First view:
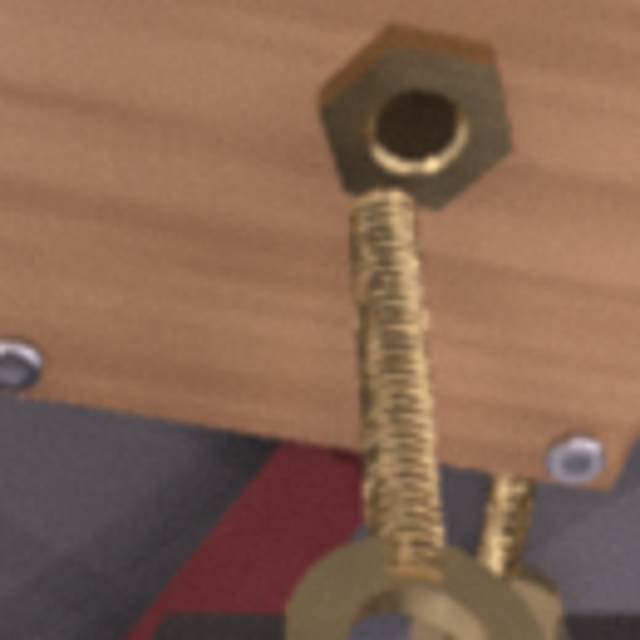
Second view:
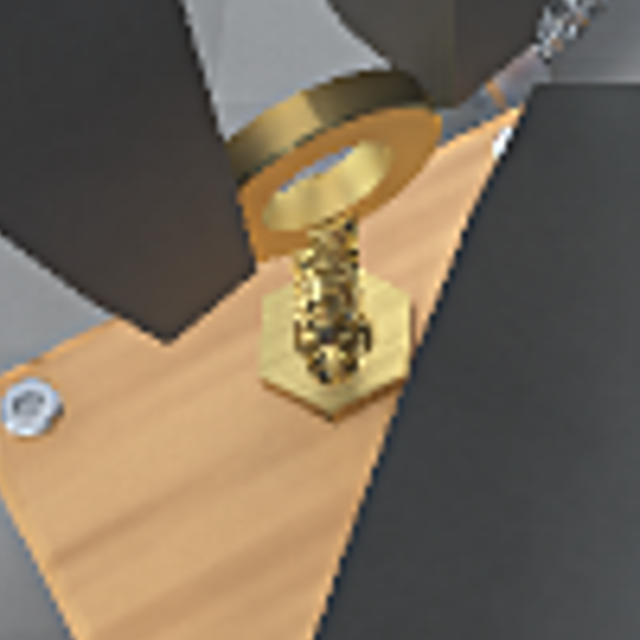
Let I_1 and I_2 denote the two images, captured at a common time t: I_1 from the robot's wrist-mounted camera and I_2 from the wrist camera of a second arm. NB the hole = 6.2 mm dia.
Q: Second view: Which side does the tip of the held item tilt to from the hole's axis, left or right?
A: left
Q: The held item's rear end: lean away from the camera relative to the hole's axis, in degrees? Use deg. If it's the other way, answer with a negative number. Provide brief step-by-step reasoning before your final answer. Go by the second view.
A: Tip at (333, 359)
30 mm back along its center line: (321, 218)
If it were straight, that would be at (279, 183)
The difference has a component of 43.3 px toward the camera
At about 12.52 px/mm, that's 43.3 / 12.52 = 3.5 mm
Its rear end leans asin(3.5 / 30) = 7° that way, so its tip points away from the camera
Final answer: -7
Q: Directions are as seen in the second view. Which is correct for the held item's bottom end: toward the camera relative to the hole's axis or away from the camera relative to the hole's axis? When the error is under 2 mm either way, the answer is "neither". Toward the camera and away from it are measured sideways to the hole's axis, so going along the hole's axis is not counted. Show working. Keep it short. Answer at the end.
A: The second view: tip at (333, 359), hole at (334, 334)
The first view: tip at (382, 212), hole at (417, 131)
Let g be the gap along the axis, d the offset away from the second view's camera, and s the offset to the right in the second view
s ≈ -0.7 mm
In the second view it looks -2.0 mm out along the axis: 0.44 g + 0.9 d = -2.0
In the first view it looks 5.2 mm out along the axis: 0.6 g - 0.66 d + 0.45 s = 5.2
Solving: g = 4.4 mm, d = -4.4 mm
Final answer: toward
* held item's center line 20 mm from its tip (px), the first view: (397, 435)
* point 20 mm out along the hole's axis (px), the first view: (434, 320)
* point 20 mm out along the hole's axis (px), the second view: (302, 225)
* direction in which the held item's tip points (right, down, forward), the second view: [-0.10, 0.37, 0.92]
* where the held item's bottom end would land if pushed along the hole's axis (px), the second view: (340, 379)
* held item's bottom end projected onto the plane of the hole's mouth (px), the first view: (379, 173)
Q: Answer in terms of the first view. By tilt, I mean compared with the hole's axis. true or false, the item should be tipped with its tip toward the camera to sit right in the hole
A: false
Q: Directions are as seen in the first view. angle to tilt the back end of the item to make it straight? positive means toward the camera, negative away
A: +8°
